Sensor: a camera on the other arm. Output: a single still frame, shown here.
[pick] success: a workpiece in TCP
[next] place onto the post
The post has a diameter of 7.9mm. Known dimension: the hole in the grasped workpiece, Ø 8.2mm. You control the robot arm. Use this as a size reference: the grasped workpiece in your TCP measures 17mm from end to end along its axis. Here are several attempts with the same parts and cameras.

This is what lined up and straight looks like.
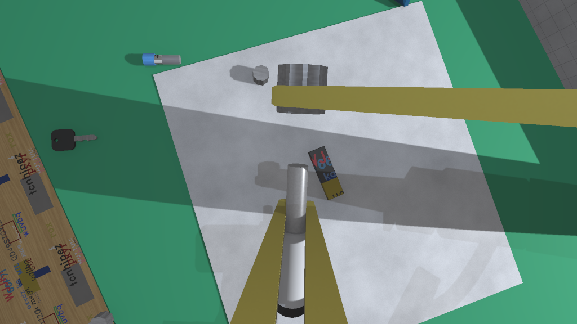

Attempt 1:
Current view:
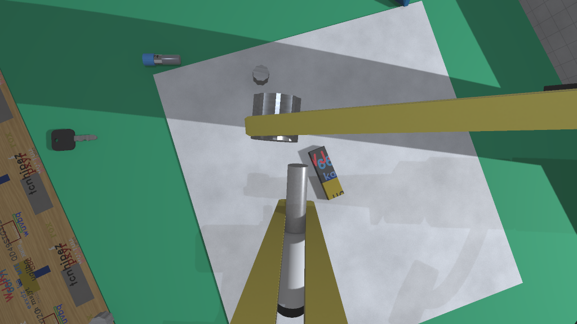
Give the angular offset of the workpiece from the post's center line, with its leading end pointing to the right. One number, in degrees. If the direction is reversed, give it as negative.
-2
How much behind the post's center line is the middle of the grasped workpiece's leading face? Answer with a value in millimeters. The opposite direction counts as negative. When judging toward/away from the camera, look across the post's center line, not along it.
3.0
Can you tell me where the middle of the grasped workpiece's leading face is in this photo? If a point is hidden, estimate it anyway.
(274, 140)

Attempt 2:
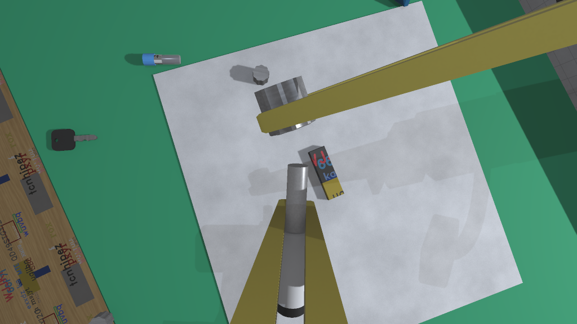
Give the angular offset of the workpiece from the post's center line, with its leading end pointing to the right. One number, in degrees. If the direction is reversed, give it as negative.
22
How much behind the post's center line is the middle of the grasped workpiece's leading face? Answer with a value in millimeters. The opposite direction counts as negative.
-0.8
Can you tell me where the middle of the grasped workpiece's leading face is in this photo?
(292, 128)

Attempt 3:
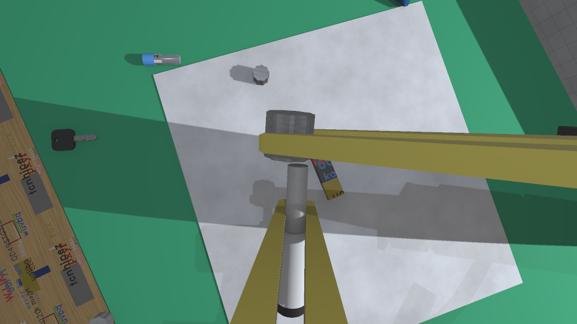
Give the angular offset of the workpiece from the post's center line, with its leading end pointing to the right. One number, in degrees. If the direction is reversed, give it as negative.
-2
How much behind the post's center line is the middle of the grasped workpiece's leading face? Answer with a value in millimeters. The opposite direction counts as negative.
0.8
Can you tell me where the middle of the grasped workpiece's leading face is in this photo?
(287, 156)

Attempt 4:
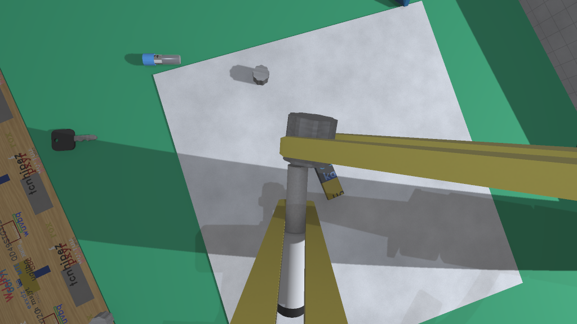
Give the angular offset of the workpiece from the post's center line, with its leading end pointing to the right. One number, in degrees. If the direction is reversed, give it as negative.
-5
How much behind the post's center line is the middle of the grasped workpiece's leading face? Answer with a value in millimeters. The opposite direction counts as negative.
-1.3
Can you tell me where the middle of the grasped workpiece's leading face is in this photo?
(306, 161)

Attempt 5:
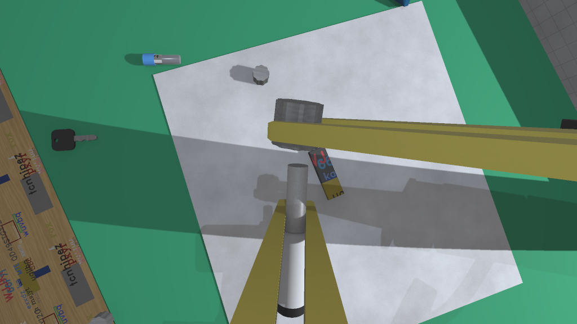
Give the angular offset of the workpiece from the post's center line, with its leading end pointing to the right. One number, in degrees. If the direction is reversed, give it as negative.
-4
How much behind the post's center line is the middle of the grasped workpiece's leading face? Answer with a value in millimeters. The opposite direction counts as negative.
3.6
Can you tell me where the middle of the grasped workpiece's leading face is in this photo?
(294, 145)

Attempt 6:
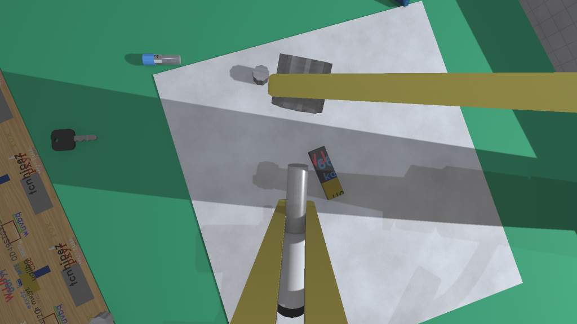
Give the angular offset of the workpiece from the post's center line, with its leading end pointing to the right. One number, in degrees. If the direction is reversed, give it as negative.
-8
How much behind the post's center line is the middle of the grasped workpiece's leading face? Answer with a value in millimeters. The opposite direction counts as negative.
-7.4
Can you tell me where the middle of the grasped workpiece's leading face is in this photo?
(296, 107)

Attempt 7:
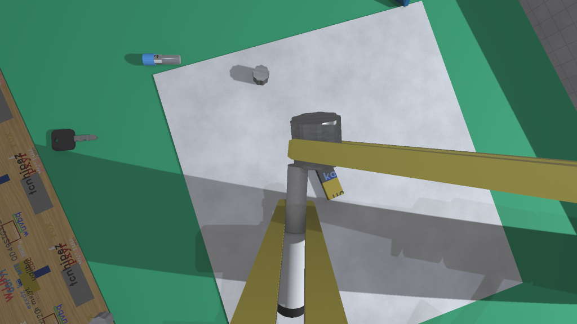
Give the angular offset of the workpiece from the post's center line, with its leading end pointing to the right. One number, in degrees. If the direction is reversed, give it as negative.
7
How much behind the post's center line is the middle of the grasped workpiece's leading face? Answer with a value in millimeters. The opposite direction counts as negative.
-1.6
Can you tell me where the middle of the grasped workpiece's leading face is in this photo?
(318, 161)
